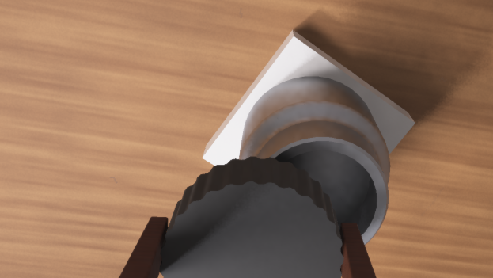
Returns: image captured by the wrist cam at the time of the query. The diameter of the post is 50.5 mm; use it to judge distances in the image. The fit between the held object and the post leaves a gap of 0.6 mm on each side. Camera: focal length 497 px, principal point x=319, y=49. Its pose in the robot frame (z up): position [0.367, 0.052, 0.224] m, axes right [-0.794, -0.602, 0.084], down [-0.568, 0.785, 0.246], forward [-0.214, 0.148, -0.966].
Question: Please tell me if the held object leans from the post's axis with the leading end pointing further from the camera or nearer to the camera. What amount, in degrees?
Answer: Further, 0.6 degrees
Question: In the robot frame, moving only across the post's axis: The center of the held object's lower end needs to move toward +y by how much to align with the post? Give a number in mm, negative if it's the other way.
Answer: -18.4
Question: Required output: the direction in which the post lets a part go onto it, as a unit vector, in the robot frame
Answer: [0.00, 0.00, -1.00]
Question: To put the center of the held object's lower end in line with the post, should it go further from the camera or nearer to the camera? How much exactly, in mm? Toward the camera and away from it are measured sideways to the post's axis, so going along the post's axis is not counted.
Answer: Nearer, 5.4 mm
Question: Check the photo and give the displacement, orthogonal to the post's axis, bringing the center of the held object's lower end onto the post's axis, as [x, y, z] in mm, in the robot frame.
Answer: [-14.6, -18.4, 0.0]
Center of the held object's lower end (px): x=255, y=232
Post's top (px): x=319, y=203
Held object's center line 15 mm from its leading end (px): x=253, y=260
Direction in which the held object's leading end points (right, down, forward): [-0.09, -0.24, 0.97]
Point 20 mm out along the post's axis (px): x=324, y=238
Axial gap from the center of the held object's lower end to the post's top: 6.5 mm
